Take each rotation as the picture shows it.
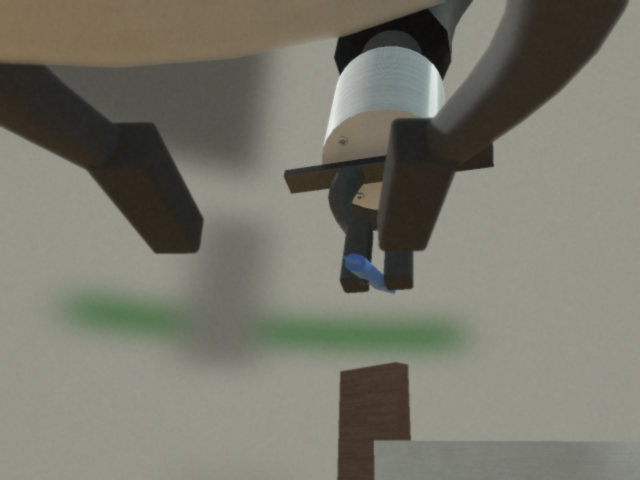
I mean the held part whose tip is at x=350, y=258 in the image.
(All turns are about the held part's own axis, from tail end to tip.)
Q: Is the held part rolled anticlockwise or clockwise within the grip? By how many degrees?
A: clockwise, 18 degrees

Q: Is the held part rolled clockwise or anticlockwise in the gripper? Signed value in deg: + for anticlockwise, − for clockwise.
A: -18
